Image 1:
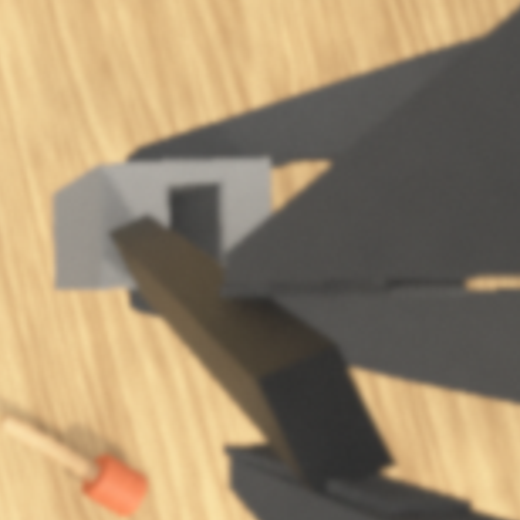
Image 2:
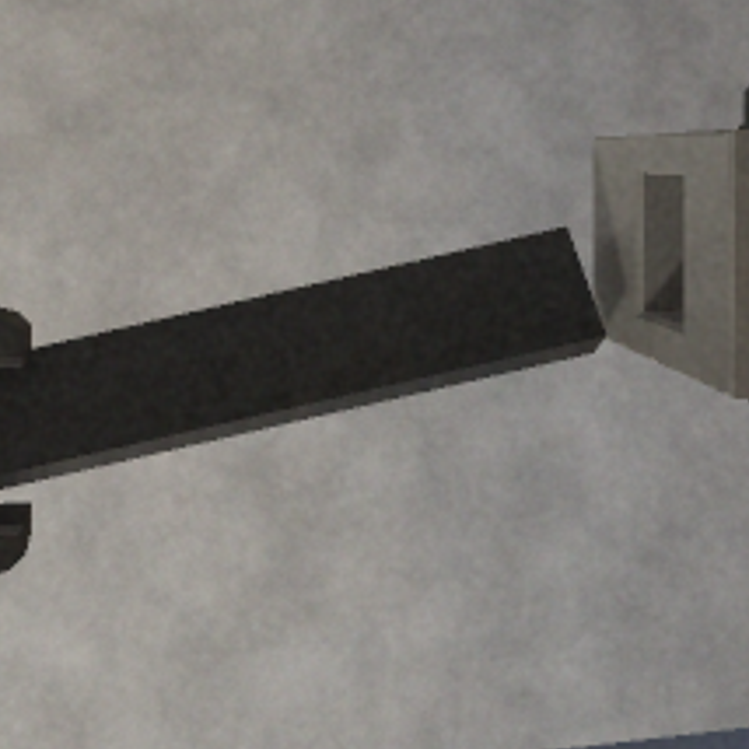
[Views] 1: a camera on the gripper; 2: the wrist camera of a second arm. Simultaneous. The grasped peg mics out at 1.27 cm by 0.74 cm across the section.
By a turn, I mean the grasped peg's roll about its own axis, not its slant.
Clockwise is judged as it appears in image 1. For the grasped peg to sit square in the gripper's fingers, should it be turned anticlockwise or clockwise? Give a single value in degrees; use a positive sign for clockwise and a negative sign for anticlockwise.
27

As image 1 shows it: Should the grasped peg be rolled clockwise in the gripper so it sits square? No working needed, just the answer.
yes

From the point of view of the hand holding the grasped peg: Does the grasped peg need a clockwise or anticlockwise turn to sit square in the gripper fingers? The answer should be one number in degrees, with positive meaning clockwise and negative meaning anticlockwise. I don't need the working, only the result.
27

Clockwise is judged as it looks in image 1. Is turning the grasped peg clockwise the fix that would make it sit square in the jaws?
yes
